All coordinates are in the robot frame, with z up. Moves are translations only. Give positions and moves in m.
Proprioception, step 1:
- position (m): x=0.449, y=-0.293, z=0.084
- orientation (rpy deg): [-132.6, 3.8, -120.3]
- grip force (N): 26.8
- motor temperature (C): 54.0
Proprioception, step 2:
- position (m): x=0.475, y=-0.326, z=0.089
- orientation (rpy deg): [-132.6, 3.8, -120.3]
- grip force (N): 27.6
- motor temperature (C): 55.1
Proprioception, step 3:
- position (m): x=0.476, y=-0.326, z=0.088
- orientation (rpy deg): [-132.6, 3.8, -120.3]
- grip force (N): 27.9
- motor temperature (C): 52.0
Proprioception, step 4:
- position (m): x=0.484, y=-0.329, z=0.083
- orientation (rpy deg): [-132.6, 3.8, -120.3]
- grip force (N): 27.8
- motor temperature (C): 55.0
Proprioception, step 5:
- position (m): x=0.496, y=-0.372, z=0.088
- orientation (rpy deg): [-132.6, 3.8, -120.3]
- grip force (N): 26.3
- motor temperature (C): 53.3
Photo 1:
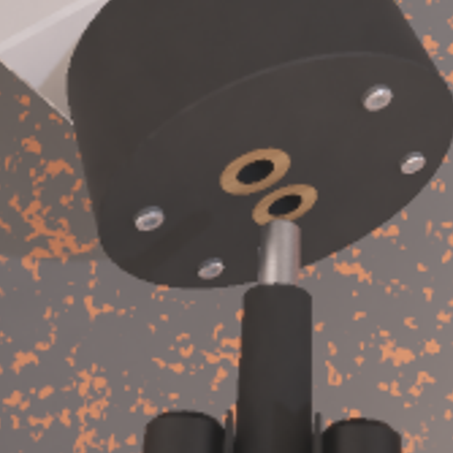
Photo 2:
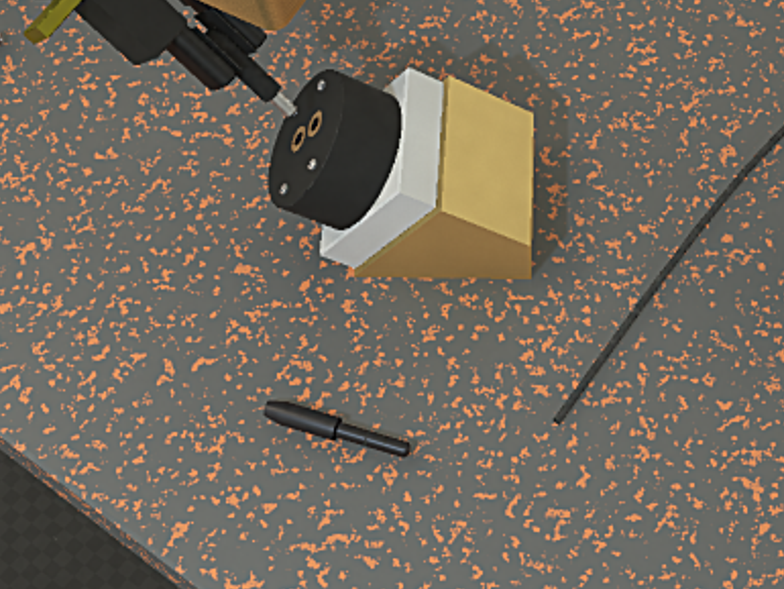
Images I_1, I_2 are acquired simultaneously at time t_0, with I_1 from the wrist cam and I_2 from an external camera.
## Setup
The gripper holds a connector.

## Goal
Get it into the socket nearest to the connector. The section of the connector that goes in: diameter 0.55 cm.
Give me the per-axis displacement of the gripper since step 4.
x=0.012, y=-0.043, z=0.005
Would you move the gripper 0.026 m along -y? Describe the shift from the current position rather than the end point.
x=0.000, y=-0.026, z=0.000
